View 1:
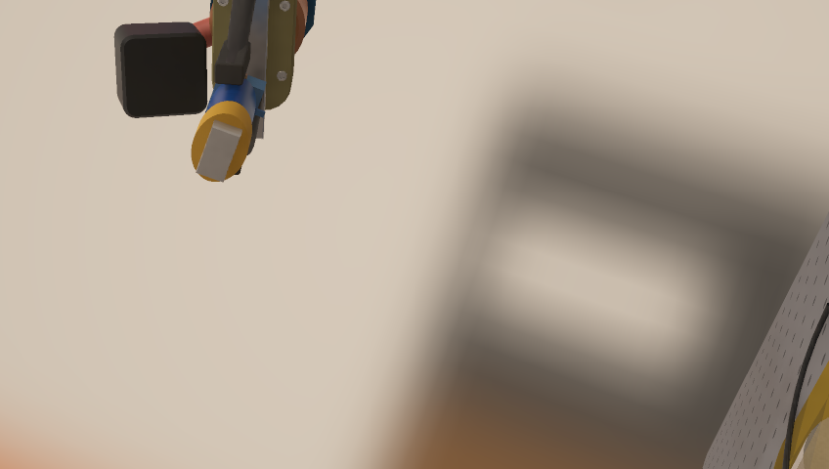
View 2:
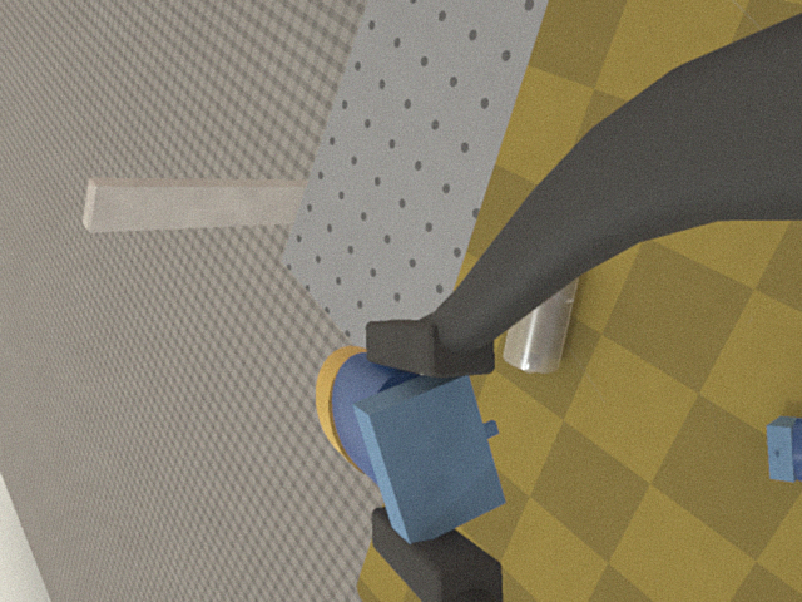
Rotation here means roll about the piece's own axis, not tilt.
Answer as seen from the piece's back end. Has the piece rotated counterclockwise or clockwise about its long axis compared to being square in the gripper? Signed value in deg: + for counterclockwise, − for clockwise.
+17
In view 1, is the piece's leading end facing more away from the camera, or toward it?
toward
